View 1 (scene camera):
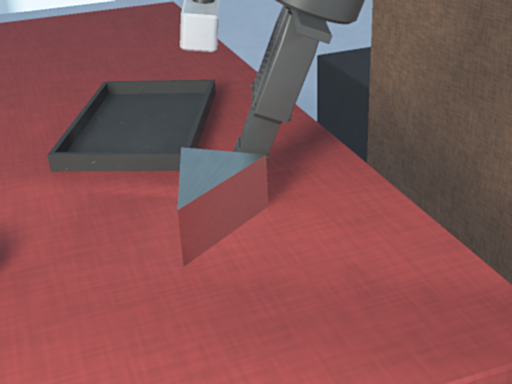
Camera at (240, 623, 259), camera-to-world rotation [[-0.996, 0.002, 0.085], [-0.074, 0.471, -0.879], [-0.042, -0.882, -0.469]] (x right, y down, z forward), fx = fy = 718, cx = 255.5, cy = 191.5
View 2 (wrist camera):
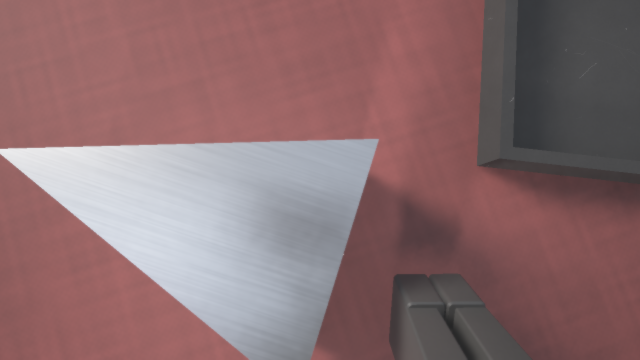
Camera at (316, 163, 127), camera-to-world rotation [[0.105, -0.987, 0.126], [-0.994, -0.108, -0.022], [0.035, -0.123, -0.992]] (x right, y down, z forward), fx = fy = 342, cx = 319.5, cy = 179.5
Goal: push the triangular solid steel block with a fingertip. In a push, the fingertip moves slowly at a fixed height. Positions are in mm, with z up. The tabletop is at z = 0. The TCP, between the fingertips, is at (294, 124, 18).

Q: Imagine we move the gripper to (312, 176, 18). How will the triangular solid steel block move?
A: It slides along with almost no turn.
